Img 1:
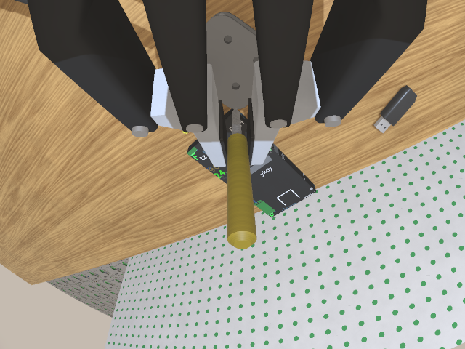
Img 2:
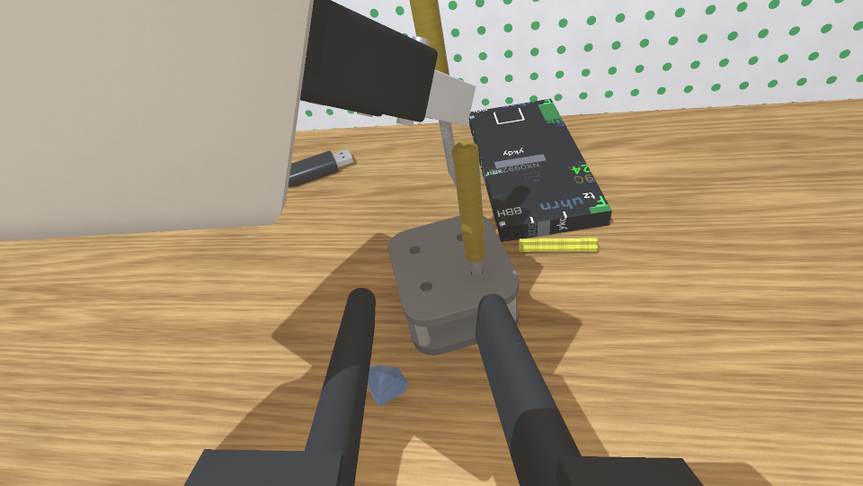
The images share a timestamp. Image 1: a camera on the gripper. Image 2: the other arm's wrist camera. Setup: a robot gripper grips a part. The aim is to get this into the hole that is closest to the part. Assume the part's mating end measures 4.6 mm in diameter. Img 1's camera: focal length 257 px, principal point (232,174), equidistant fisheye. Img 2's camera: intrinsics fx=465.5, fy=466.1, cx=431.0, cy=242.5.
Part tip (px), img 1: (235,108)
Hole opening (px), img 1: (235,86)
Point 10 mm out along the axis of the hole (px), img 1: (235,91)
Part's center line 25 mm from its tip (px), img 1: (236,130)
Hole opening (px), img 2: (462,237)
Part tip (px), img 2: (455,183)
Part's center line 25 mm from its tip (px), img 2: (446,133)
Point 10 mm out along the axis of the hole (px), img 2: (460,222)
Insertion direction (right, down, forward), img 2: [0.13, 0.69, 0.71]
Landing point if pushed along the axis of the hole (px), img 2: (461,235)
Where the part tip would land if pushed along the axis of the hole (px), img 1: (237,87)
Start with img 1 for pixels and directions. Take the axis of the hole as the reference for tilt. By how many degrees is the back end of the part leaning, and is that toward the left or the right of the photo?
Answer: 3.4°, toward the right.
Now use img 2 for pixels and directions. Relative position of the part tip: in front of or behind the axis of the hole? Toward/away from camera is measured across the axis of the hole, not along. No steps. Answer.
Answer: Behind
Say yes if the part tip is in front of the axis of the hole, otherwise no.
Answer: No
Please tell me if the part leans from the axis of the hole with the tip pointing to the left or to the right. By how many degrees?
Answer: Right, 2.3°
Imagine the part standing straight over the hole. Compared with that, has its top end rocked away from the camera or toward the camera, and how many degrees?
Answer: Away from the camera, 2.4 degrees.
